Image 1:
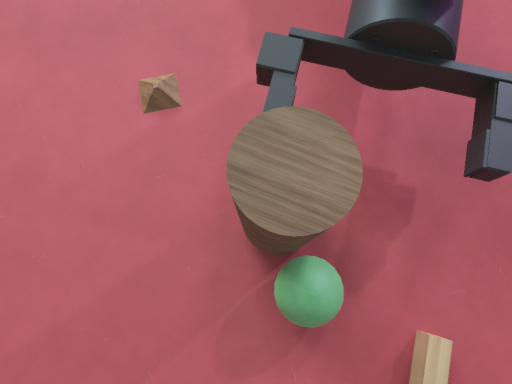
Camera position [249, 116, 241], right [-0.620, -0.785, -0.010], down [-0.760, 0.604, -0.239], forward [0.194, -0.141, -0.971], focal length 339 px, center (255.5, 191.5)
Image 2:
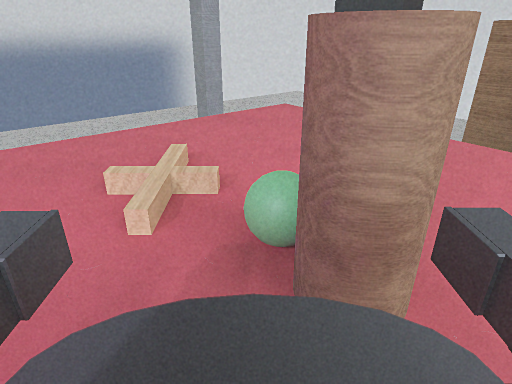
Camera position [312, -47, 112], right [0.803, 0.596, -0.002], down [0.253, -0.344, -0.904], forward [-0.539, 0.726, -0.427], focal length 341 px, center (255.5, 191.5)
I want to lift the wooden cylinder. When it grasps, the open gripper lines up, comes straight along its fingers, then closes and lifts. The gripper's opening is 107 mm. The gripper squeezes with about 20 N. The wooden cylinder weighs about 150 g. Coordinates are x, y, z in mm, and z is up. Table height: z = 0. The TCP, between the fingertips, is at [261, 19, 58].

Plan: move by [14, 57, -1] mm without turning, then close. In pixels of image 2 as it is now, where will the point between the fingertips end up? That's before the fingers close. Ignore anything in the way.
[368, 184]

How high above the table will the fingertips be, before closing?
57 mm

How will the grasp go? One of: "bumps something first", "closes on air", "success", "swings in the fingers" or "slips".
success

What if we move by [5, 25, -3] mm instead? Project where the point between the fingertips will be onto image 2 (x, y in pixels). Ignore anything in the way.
[310, 216]

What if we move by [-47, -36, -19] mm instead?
[61, 289]

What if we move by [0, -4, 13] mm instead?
[244, 199]

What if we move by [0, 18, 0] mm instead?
[285, 210]
